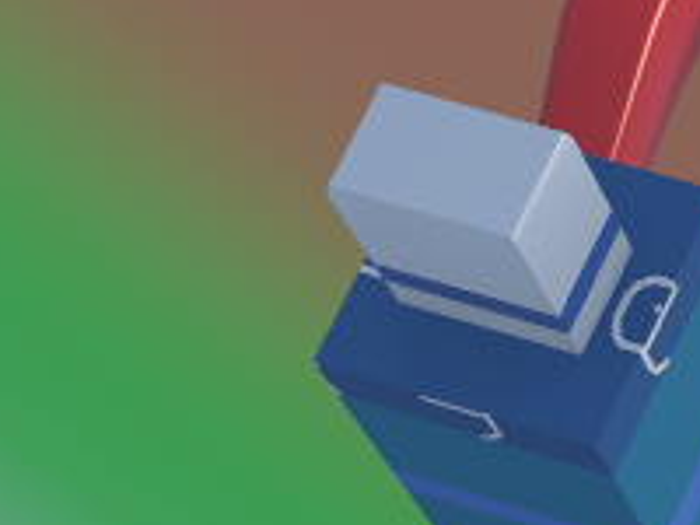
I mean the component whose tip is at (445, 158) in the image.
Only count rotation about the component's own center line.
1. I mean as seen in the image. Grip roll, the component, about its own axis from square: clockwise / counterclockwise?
clockwise
